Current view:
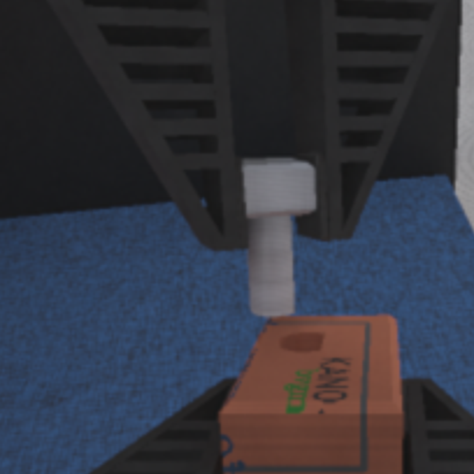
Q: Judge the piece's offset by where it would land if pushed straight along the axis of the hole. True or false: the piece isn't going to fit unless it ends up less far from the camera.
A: True
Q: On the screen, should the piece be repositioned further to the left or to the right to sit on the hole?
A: It should be repositioned further to the right.
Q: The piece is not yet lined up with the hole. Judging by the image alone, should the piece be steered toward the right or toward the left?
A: Toward the right
